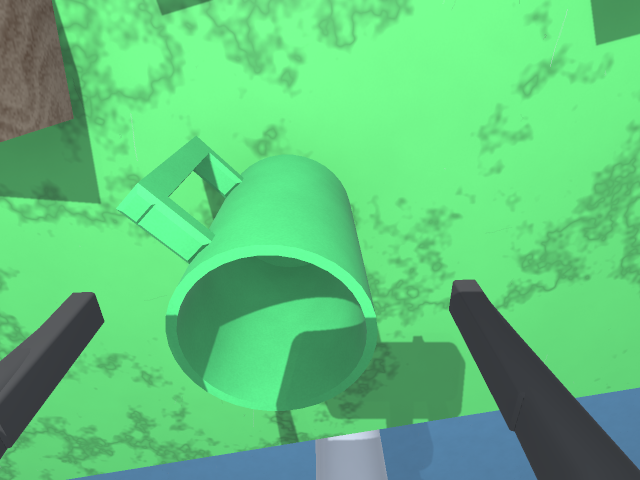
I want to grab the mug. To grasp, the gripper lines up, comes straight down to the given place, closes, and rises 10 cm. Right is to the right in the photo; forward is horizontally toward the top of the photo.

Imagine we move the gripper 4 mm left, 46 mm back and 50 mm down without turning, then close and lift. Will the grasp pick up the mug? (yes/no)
yes
